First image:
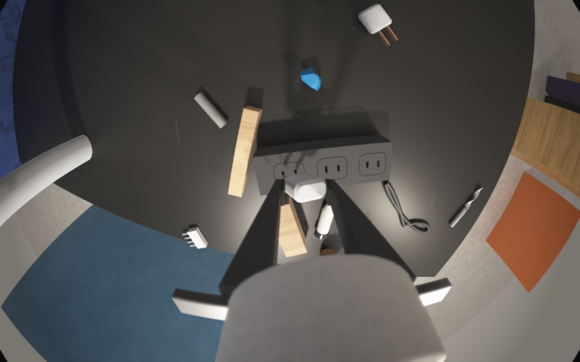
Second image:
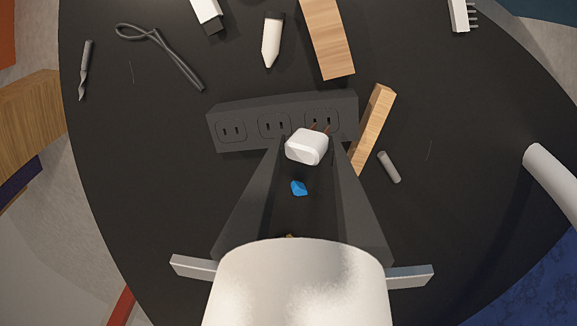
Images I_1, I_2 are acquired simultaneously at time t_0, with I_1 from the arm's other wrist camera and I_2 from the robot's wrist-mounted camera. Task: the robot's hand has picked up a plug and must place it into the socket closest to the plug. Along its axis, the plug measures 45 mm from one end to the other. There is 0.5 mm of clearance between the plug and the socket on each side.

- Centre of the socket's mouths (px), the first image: (289, 174)
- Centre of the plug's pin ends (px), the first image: (289, 176)
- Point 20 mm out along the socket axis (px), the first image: (289, 182)
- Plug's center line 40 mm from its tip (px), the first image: (309, 189)
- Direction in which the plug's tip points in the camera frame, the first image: [-0.41, -0.27, 0.87]
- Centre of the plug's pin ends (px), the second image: (322, 126)
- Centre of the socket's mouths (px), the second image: (321, 121)
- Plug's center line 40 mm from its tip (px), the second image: (302, 151)
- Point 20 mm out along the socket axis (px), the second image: (322, 130)
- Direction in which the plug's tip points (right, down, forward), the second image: [0.48, -0.59, 0.65]
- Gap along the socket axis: 9.1 mm
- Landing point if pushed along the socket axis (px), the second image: (322, 122)
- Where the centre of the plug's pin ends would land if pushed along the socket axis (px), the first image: (289, 173)
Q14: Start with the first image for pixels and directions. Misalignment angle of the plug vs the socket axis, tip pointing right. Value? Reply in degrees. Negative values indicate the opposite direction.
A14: -24.0
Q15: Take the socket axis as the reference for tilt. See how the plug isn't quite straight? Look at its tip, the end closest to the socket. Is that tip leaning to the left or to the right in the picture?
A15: Left
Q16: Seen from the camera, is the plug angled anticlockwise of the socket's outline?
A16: No
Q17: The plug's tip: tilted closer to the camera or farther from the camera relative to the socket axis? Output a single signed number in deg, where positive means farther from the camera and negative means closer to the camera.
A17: 8.3
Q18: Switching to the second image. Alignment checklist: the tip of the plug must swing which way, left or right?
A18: left
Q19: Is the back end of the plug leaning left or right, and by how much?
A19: Left, 24.8°
